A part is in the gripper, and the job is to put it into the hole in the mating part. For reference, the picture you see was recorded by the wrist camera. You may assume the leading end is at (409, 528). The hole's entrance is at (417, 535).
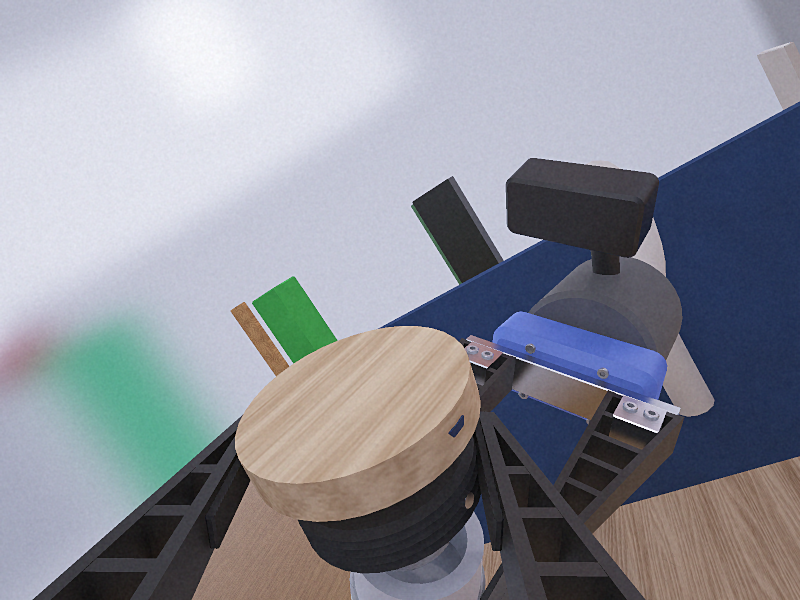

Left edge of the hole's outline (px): (367, 535)
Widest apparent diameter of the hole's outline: 100 px
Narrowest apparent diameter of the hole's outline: 88 px
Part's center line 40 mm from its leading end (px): (362, 415)
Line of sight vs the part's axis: 44°
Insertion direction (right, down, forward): [0.01, 0.88, 0.47]
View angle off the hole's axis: 37°
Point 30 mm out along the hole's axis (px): (417, 457)
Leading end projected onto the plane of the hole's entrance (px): (409, 538)
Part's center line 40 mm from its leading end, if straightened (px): (408, 417)
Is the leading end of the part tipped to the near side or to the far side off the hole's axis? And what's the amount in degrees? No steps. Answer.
Near side, 4°
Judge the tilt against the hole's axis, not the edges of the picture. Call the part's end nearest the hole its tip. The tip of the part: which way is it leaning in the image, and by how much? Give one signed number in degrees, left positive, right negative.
-17°
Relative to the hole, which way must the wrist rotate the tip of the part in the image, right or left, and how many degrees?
Left, 17 degrees
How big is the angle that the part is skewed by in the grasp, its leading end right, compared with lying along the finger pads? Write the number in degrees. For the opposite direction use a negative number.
17
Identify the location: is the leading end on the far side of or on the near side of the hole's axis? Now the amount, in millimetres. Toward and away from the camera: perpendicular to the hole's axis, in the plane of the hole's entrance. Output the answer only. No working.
Near side, 0.8 mm
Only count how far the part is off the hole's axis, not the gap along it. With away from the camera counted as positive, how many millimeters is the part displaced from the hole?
-0.8 mm
